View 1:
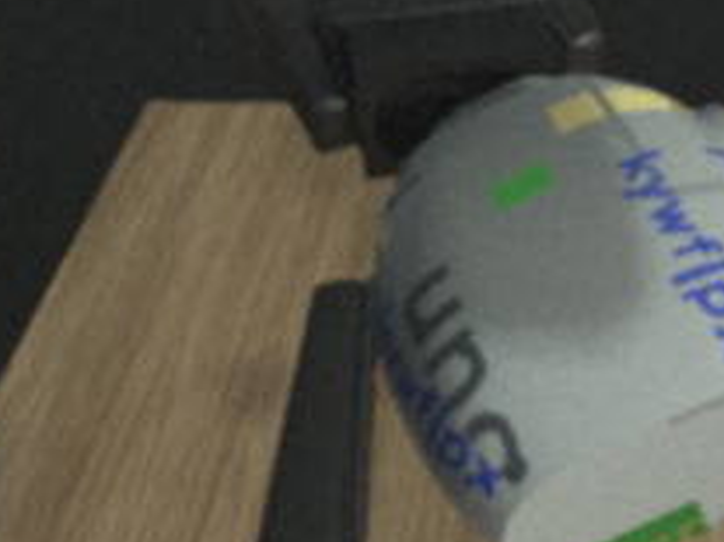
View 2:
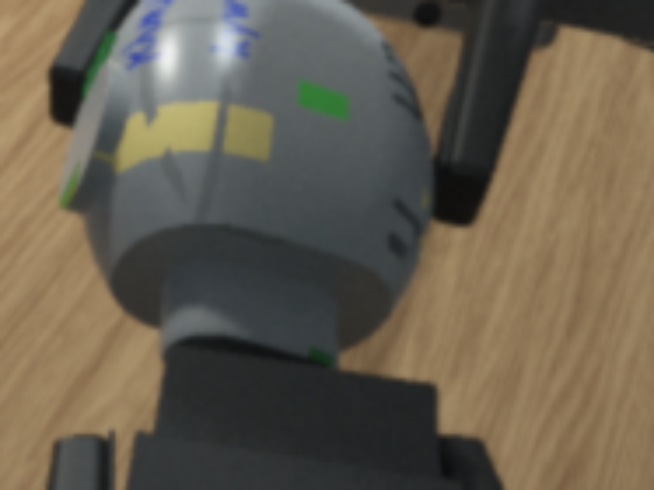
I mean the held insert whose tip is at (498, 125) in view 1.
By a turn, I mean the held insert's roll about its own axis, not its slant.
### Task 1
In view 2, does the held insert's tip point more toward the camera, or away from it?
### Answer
Toward
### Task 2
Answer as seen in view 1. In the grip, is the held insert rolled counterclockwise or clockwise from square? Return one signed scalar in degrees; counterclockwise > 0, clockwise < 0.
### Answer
22
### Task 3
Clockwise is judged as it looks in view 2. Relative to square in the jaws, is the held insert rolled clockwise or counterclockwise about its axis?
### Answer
Clockwise
